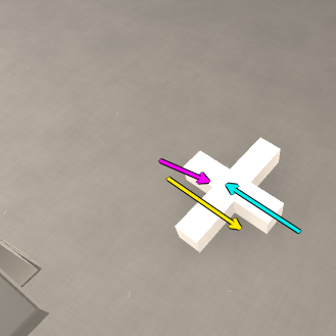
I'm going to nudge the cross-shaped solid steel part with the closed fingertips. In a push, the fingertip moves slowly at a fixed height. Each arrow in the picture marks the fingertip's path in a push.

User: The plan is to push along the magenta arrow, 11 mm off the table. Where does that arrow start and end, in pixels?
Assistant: From (160, 161) to (207, 181)

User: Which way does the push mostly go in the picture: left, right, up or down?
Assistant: right

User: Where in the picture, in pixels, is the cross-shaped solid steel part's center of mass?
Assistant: (232, 190)

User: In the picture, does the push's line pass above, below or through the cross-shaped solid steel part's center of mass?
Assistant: Through it

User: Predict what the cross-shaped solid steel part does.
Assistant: It slides along with almost no turn.
